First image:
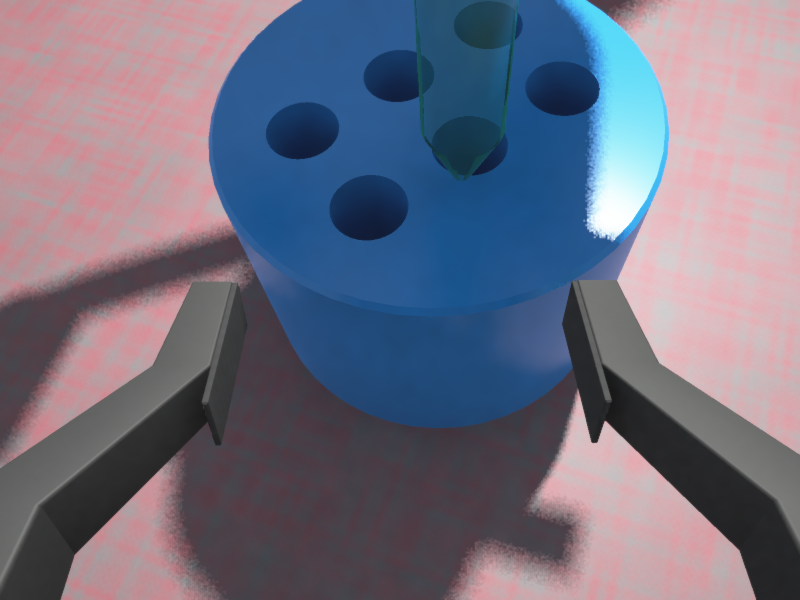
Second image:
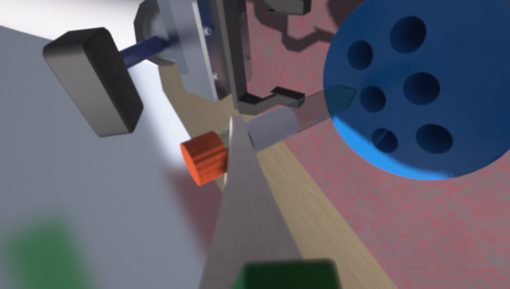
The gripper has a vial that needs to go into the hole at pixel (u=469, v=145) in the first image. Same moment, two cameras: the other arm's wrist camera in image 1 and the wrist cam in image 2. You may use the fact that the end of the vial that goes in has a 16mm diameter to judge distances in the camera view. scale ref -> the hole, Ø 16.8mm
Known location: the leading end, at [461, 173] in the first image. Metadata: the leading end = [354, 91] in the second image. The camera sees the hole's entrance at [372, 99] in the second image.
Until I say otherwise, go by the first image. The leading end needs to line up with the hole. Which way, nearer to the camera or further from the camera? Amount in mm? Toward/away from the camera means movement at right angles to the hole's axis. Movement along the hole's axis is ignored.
Further, 11 mm

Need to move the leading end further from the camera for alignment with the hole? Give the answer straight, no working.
Yes

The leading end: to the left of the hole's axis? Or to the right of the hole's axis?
Left

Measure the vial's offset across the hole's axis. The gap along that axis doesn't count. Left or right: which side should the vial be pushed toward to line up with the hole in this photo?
right
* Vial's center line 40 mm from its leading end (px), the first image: [465, 11]
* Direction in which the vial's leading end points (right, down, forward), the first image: [0.06, 0.46, 0.89]
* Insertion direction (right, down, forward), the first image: [0.06, 0.46, 0.89]
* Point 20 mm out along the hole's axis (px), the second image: [350, 110]
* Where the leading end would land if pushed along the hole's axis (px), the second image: [358, 89]
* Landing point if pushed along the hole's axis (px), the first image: [461, 184]

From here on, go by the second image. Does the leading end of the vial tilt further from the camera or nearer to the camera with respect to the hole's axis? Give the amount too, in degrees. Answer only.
0°
